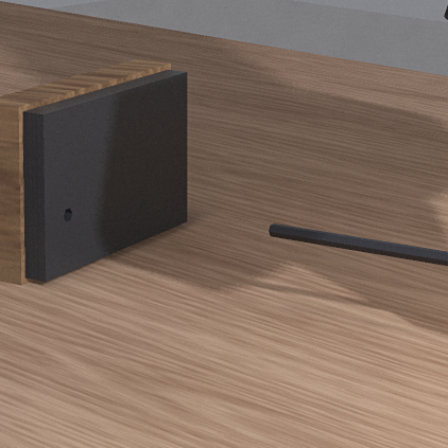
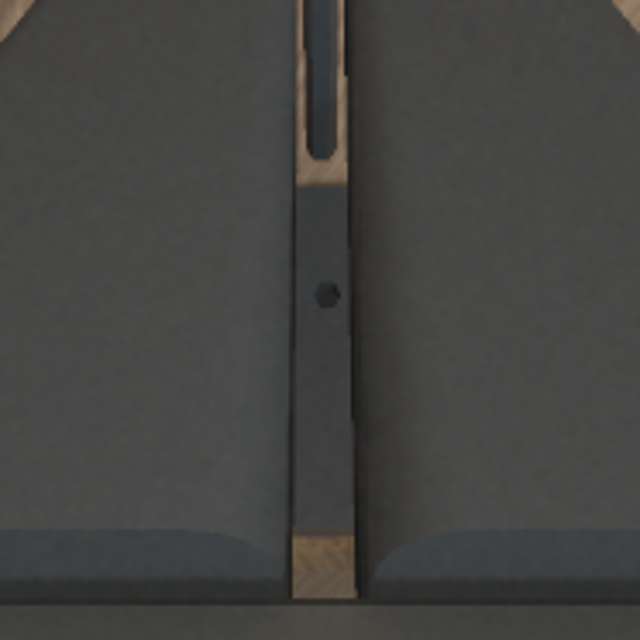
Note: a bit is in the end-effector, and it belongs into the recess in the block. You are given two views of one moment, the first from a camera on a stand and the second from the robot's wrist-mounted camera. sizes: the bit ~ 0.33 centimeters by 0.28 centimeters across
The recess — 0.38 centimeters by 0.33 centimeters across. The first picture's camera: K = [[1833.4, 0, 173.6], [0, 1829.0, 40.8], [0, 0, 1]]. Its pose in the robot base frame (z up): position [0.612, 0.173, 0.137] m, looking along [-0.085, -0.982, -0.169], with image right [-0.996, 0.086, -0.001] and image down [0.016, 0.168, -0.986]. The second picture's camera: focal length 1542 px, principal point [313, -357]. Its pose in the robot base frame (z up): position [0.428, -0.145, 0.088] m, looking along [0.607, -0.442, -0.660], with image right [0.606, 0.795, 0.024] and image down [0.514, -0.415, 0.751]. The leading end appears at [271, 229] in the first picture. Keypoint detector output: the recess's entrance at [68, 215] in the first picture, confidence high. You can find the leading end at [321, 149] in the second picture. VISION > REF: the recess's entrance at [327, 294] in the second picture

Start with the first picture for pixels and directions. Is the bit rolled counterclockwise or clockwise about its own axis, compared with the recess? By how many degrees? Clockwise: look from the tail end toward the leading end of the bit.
Can't tell exactly from this view: somewhere between 13° clockwise and 20° counterclockwise. A closer look or another angle would help.

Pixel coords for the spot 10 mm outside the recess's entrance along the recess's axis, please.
[101, 220]

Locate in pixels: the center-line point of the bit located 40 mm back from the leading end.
[429, 255]

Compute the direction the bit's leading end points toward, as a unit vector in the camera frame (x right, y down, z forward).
[-0.85, -0.09, 0.52]

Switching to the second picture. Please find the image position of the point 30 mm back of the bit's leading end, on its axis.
[320, 10]

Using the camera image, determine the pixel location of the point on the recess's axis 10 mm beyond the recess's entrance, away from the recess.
[327, 268]

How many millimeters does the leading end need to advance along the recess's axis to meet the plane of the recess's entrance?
57.6 mm

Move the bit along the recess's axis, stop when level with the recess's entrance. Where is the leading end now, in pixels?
[319, 329]

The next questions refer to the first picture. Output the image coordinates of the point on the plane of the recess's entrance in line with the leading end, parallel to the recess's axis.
[70, 196]
